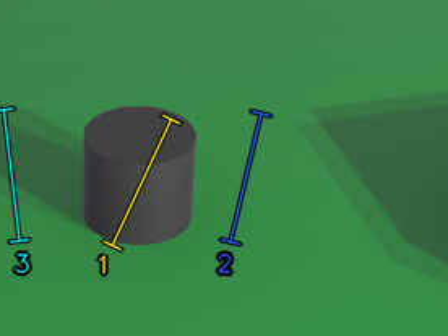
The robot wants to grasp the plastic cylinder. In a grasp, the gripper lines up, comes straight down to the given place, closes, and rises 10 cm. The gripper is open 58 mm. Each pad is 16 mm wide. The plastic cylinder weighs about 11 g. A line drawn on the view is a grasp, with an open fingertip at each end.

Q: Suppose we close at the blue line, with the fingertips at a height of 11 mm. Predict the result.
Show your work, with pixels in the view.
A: Open fingertips: (230, 241) and (261, 113)
Way in: clear.
Between the pads: nothing. They close 4 mm to the side of it.
Answer: The fingers miss it, and close on air.
